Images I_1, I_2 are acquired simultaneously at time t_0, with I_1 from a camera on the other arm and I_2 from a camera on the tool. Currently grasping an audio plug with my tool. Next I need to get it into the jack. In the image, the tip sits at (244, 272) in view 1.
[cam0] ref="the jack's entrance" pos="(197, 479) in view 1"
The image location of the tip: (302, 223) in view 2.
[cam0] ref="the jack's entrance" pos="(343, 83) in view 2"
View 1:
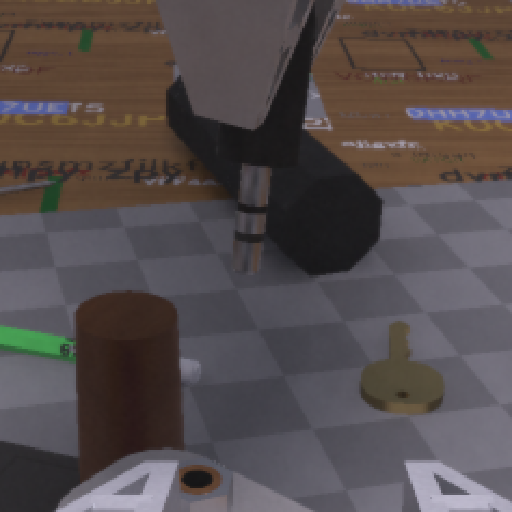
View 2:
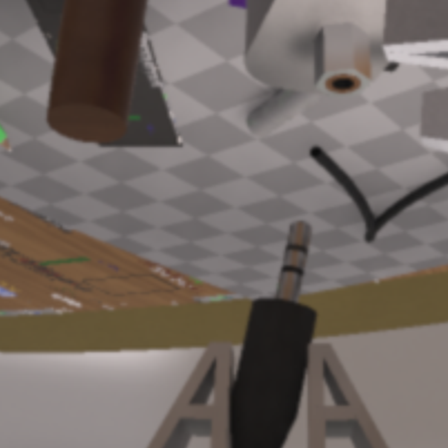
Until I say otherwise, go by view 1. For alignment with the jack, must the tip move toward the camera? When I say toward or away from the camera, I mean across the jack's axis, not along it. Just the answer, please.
Yes
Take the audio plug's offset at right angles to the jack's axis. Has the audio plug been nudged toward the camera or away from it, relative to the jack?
Away from it
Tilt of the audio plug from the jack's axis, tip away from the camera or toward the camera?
Toward
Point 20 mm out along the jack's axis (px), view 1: (197, 347)
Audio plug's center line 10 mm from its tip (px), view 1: (253, 191)
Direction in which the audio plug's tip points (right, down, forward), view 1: [-0.12, 0.91, 0.39]
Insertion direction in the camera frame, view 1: [-0.05, 0.84, 0.55]
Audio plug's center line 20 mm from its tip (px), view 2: (276, 346)
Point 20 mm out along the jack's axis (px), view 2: (347, 188)
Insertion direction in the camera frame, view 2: [0.00, -0.83, 0.56]
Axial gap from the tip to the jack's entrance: 27.4 mm
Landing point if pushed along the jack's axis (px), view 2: (300, 73)
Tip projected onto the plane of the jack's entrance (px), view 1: (240, 453)
